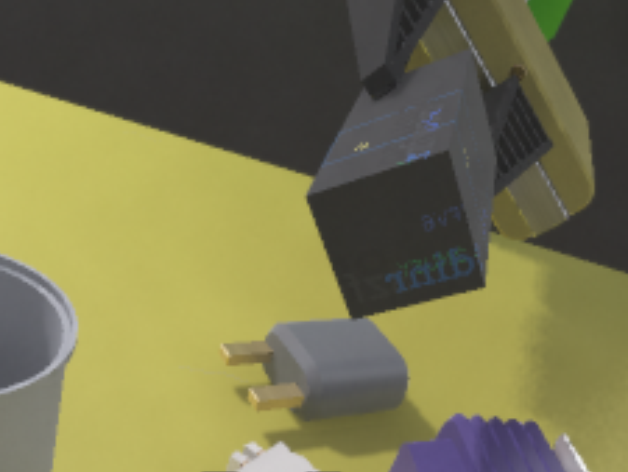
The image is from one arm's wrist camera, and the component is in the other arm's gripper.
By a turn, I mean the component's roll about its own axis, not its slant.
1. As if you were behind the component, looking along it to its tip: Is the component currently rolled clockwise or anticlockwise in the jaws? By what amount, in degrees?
16 deg anticlockwise
